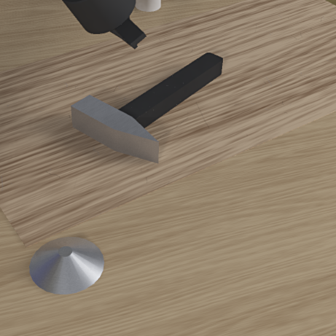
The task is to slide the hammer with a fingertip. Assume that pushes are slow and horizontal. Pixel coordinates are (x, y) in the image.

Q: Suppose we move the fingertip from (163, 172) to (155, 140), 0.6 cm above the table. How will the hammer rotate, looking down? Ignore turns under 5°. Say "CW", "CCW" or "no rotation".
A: CCW
